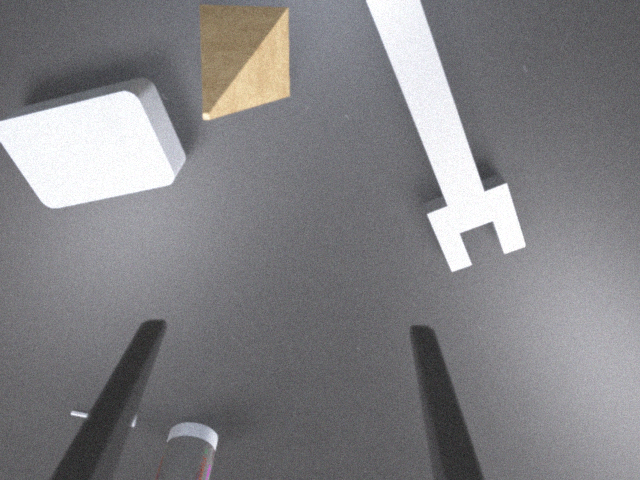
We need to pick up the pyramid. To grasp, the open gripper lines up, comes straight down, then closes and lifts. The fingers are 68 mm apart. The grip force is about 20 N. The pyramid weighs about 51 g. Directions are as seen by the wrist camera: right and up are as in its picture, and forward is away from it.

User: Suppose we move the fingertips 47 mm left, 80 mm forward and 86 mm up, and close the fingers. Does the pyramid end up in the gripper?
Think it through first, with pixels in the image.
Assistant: Open fingertips: (123, 104) and (271, 106)
Their height above the table: 70 mm
Way in: clear.
The fingers overlap it by 15 mm from their tips.
Width at the pads: 17 mm
Once gripped, the pads press on it about 15° from head-on.
Weight: about 51 g
Center of mass: (239, 65), 7 mm horizontally from the middle of where it's gripped
The pads can hold that.
Answer: Yes
